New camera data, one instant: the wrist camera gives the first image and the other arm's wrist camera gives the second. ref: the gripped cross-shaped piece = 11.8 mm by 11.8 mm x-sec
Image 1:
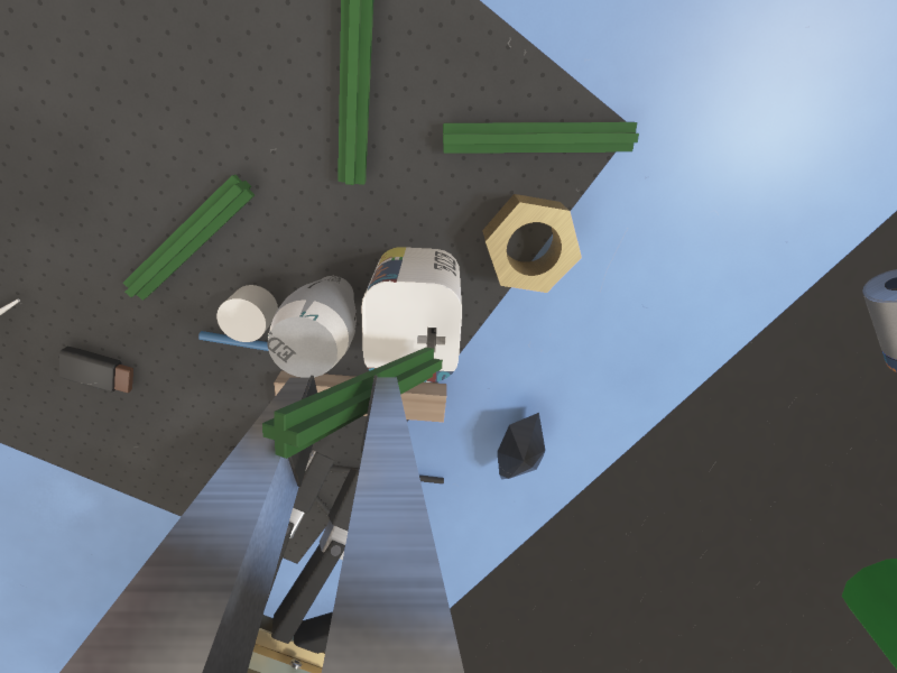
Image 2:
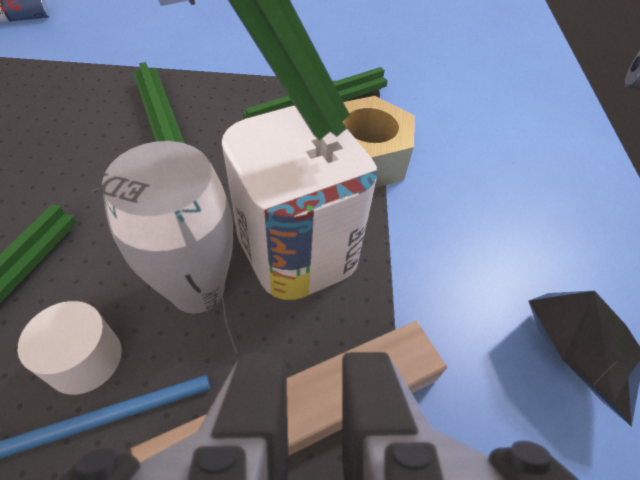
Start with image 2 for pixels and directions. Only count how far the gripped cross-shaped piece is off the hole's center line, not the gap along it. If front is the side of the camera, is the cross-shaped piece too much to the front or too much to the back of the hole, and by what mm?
Too much to the front, 3.2 mm.
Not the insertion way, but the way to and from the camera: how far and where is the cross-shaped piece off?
3.2 mm too close to the camera
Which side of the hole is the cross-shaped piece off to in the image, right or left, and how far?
Right, 1.8 mm
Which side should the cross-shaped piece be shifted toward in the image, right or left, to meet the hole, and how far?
Left, 1.8 mm
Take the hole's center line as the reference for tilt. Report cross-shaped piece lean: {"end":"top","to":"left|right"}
{"end":"top","to":"left"}
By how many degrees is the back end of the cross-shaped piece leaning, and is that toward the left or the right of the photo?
29°, toward the left.
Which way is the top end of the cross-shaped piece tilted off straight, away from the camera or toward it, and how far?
Toward the camera, 2 degrees
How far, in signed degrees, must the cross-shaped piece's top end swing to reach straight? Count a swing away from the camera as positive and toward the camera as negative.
+2°
